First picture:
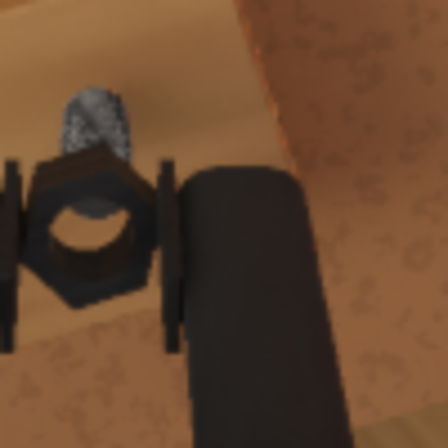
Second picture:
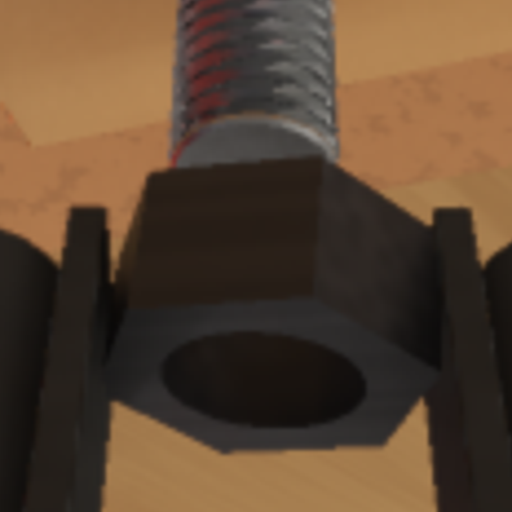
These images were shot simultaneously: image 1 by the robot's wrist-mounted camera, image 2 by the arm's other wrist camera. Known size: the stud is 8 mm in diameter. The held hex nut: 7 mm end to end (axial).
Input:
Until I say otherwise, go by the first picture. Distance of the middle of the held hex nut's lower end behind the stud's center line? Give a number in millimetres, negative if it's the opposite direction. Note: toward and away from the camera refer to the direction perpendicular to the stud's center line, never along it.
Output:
0.4
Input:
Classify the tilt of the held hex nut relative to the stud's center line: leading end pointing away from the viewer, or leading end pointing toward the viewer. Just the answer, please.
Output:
away
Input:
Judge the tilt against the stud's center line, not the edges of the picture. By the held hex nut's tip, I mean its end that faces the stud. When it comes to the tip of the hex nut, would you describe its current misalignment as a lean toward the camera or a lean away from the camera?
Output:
Away
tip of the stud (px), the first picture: (96, 186)
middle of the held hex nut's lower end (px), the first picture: (86, 209)
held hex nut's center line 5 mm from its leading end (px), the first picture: (90, 231)
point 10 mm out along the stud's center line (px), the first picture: (96, 233)
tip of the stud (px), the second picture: (254, 173)
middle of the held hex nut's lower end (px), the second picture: (276, 242)
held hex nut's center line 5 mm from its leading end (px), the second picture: (267, 343)
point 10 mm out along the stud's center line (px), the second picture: (252, 366)
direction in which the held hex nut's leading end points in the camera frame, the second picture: [0.08, -0.78, 0.61]
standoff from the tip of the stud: 4.1 mm
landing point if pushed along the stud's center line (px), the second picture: (276, 167)
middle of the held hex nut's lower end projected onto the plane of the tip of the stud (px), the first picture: (86, 190)
